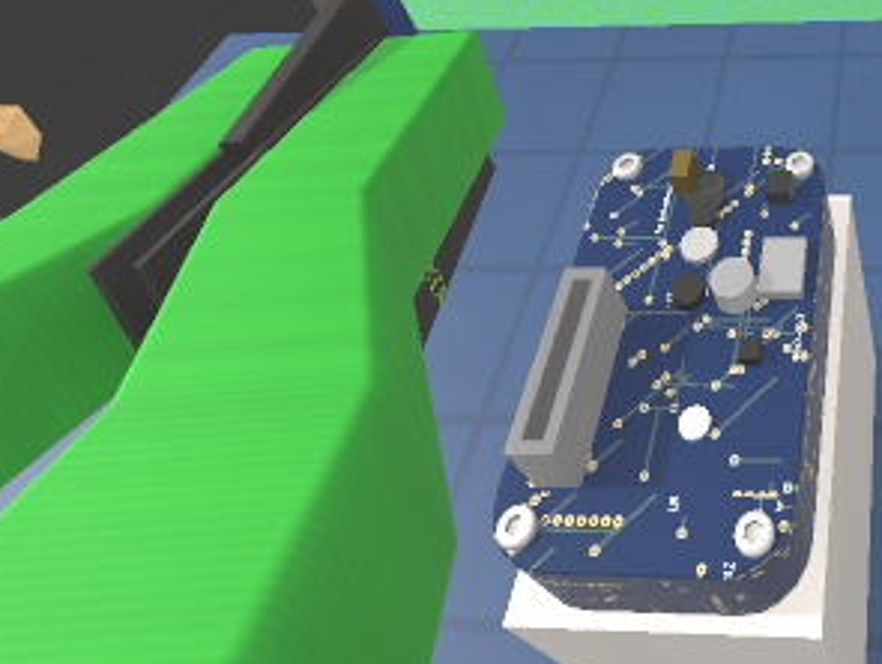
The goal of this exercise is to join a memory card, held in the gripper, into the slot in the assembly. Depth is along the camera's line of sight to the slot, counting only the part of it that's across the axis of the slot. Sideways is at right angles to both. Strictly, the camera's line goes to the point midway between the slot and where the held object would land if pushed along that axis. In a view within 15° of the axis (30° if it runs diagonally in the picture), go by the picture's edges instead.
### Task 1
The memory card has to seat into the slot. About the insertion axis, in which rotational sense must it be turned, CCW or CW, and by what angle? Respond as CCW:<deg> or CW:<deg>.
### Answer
CW:5.0

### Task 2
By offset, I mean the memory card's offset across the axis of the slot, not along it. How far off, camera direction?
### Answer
10.7 mm too close to the camera.

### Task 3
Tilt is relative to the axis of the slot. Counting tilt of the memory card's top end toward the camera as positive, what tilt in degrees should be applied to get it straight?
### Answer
3.9°

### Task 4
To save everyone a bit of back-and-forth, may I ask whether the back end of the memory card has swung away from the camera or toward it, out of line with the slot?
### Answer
Away
